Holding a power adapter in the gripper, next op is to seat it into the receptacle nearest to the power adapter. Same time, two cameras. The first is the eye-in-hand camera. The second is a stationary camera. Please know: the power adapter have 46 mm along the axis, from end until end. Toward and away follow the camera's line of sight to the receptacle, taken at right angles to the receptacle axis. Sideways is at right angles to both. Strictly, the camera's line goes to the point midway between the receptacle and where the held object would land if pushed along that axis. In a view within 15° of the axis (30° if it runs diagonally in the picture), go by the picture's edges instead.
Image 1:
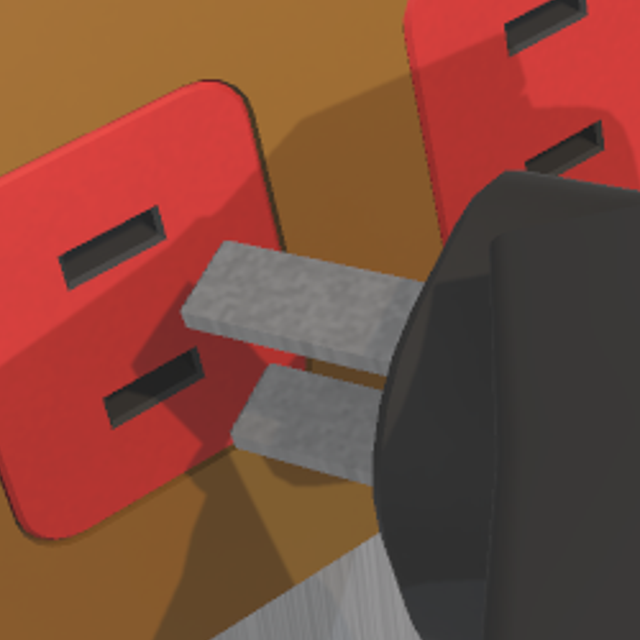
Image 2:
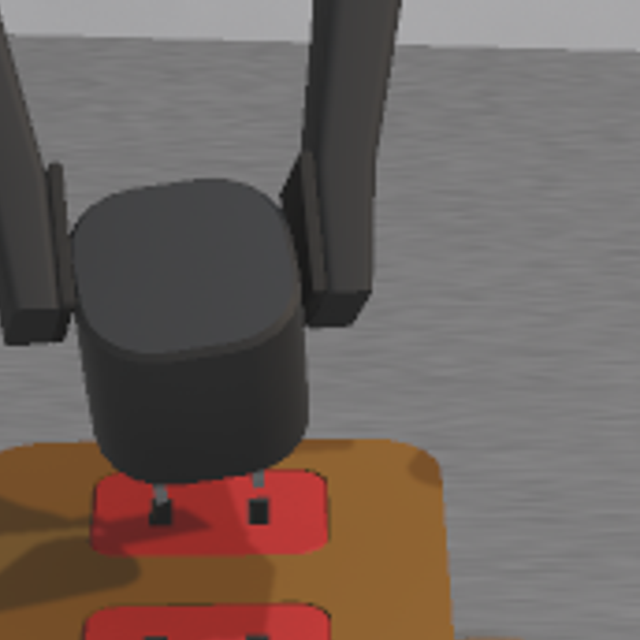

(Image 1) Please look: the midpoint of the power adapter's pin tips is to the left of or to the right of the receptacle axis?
Right

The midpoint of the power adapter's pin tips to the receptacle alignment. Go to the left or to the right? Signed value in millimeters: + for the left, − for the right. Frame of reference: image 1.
+3.2

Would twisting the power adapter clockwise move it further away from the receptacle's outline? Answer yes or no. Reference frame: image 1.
No

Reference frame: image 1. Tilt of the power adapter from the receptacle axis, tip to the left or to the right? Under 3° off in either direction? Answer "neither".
Left

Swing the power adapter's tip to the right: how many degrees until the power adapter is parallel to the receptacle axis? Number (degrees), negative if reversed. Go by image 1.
+27

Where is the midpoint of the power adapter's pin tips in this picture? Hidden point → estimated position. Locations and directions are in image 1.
(225, 344)

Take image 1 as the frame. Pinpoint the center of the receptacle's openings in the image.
(134, 319)

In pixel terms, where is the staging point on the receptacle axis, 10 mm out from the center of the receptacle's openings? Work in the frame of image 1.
(204, 393)

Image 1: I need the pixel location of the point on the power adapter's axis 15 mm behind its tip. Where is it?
(430, 395)

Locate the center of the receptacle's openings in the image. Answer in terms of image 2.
(209, 511)

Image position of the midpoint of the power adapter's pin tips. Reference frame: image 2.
(207, 477)

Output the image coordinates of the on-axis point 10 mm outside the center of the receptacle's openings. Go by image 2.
(207, 443)

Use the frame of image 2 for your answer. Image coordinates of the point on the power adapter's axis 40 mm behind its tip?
(185, 294)

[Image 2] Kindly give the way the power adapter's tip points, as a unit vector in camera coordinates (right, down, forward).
[-0.05, 0.47, 0.88]

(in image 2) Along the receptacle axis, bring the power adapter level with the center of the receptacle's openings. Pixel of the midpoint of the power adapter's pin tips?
(208, 523)

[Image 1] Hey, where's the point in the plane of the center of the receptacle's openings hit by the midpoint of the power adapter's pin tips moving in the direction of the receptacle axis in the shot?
(177, 296)

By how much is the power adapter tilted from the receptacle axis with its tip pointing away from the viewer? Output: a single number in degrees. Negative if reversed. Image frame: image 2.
+30

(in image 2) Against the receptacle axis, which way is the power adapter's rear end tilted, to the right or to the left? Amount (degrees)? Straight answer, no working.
Left, 2°

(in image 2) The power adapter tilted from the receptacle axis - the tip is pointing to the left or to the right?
Right
